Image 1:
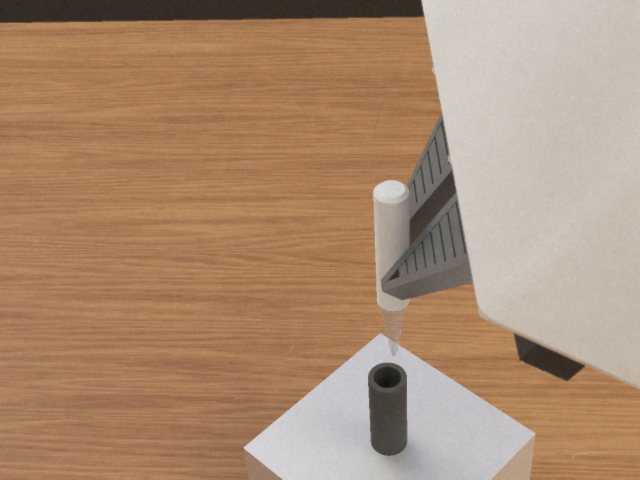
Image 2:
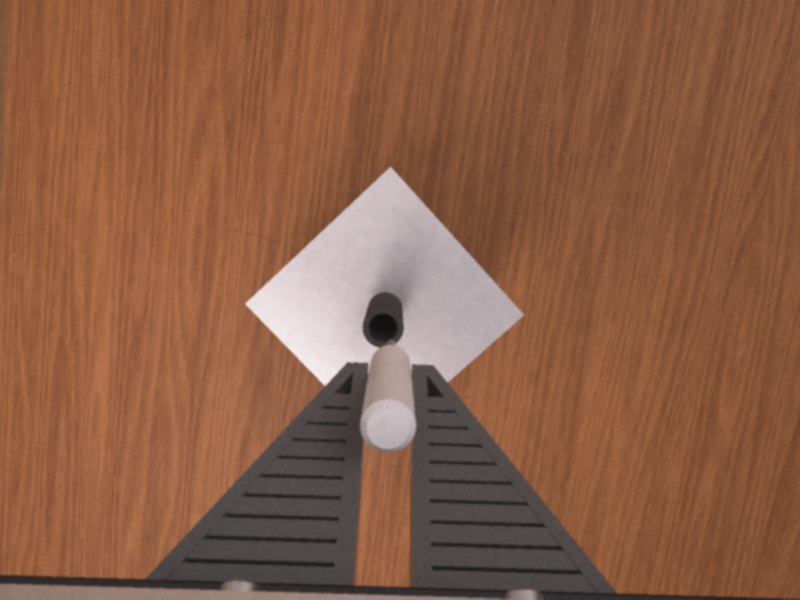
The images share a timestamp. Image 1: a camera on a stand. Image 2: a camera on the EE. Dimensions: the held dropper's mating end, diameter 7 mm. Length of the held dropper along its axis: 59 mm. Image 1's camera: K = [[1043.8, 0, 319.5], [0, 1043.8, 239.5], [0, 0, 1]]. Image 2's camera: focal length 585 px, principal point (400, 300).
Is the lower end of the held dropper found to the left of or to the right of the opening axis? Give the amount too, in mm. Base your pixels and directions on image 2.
2.2 mm right
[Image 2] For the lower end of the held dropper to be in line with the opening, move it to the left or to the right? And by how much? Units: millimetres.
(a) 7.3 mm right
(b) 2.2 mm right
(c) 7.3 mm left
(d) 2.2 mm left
d
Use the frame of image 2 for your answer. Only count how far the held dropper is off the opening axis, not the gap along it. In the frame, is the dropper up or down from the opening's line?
It's down from the line in the frame.
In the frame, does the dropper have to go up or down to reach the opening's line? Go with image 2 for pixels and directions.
It has to go up in the frame.
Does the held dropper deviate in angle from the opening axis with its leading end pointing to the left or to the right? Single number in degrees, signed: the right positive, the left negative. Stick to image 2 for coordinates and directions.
0.0
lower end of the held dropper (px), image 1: (394, 354)
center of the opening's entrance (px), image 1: (387, 377)
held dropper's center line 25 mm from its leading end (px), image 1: (393, 290)
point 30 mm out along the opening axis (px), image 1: (385, 301)
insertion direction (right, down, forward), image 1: [0.06, 0.74, 0.67]
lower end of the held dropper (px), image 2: (391, 342)
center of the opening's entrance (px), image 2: (383, 327)
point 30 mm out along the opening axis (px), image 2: (380, 356)
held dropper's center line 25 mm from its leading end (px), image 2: (390, 368)
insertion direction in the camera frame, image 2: [-0.01, -0.15, 0.99]
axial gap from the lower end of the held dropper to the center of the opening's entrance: 6.9 mm
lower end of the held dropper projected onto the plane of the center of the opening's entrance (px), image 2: (391, 336)
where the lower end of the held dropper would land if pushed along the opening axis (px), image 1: (394, 370)
